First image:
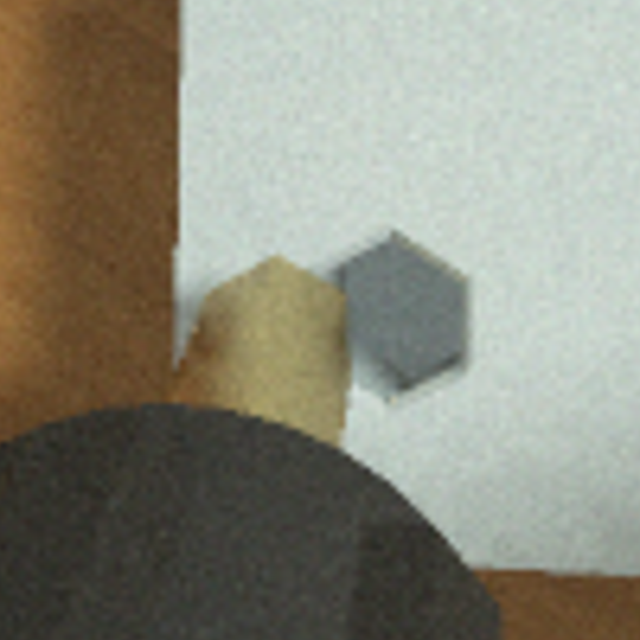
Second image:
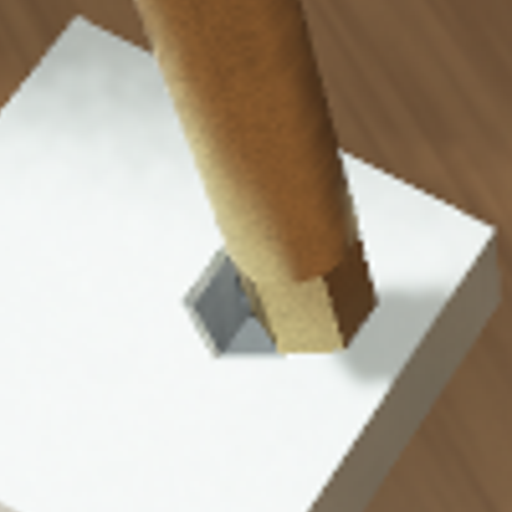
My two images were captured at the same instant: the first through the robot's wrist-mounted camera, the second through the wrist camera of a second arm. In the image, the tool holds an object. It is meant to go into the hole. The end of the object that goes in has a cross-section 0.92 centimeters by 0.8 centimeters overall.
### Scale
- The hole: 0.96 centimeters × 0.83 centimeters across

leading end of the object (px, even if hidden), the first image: (277, 331)
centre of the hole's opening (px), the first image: (386, 322)
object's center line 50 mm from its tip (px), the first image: (210, 585)
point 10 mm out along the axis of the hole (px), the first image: (359, 346)
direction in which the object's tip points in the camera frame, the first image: [0.00, -0.24, 0.97]
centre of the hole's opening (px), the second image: (255, 301)
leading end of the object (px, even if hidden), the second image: (316, 310)
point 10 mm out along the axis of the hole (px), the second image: (234, 237)
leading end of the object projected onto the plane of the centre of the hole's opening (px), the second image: (322, 332)
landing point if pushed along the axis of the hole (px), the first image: (289, 322)
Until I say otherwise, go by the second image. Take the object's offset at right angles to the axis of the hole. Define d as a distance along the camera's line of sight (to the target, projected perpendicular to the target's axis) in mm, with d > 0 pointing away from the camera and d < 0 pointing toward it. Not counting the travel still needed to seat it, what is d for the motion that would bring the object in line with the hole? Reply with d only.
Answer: 4.0
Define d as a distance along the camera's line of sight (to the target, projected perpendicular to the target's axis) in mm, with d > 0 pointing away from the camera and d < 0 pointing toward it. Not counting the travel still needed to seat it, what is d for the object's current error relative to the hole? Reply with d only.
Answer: -4.0
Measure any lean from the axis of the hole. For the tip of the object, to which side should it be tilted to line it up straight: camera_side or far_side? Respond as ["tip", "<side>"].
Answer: ["tip", "far_side"]
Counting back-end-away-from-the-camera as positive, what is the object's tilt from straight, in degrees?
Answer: 8 degrees
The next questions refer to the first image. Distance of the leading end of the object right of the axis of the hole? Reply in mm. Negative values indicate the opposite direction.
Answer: -5.7
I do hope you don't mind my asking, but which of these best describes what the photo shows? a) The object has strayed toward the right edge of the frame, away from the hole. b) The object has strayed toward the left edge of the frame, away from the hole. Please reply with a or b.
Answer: b
